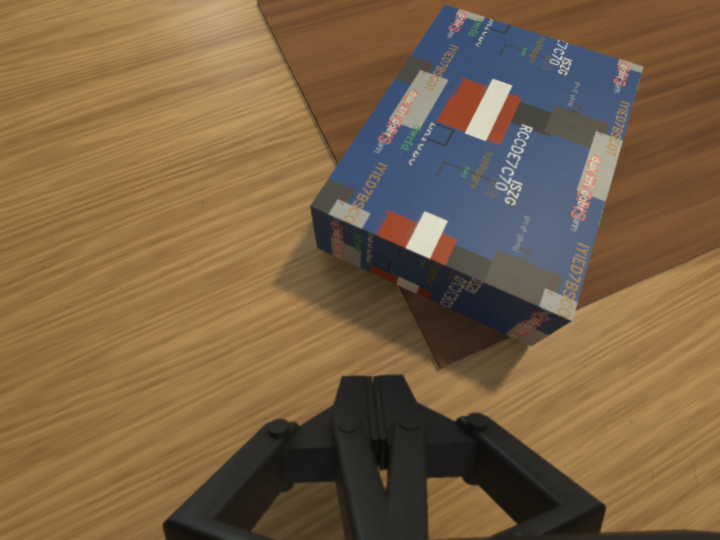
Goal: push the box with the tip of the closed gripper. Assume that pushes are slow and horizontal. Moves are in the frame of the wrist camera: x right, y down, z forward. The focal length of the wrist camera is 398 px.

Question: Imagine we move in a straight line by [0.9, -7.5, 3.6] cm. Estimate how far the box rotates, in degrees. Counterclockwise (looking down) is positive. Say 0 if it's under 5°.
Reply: -18

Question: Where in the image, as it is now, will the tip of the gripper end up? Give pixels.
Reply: [394, 156]

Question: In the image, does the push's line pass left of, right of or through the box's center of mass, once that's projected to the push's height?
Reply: Left of it

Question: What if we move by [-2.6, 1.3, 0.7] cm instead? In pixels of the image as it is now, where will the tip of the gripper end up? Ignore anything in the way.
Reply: [283, 428]

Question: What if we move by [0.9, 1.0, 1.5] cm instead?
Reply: [398, 406]
